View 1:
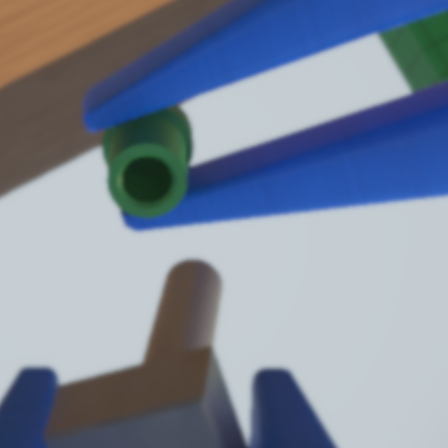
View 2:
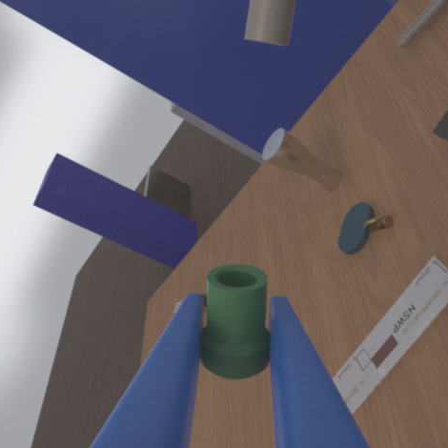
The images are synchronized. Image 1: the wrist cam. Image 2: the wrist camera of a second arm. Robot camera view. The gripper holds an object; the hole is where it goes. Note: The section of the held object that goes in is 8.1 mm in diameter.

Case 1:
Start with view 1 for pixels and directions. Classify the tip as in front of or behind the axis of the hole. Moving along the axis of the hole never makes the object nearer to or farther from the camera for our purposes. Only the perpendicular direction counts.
In front
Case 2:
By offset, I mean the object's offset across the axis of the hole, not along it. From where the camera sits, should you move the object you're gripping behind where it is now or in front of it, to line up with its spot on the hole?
Behind
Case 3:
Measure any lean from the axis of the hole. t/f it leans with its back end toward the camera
true
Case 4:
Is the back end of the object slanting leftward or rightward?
It slants leftward.
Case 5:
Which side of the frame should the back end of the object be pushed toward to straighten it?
Right
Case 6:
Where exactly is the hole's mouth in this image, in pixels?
[147, 181]
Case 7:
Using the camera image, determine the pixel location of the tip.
[193, 286]
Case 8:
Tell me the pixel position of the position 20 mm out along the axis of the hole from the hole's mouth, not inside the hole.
[145, 229]
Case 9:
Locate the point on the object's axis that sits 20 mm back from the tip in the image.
[180, 346]
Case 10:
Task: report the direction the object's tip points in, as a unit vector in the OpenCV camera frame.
[0.13, -0.33, 0.93]
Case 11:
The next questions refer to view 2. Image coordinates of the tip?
[266, 42]
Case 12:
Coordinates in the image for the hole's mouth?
[237, 276]
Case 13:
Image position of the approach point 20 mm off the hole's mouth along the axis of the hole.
[239, 195]
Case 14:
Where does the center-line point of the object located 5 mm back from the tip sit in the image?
[271, 13]
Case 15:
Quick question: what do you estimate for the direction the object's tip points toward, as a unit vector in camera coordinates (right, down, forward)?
[-0.15, 0.94, 0.30]
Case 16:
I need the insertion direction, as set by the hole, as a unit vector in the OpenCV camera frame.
[-0.02, 0.93, 0.37]
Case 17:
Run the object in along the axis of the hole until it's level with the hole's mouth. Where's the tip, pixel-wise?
[255, 295]
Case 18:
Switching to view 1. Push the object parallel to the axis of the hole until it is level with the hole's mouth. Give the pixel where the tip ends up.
[186, 146]
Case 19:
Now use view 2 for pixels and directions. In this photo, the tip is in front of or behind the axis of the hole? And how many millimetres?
9 mm in front
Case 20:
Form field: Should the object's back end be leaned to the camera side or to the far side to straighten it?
The back end should be leaned 4.2° to the camera side.
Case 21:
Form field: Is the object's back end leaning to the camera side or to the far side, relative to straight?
The back end leans 4.2° to the far side.
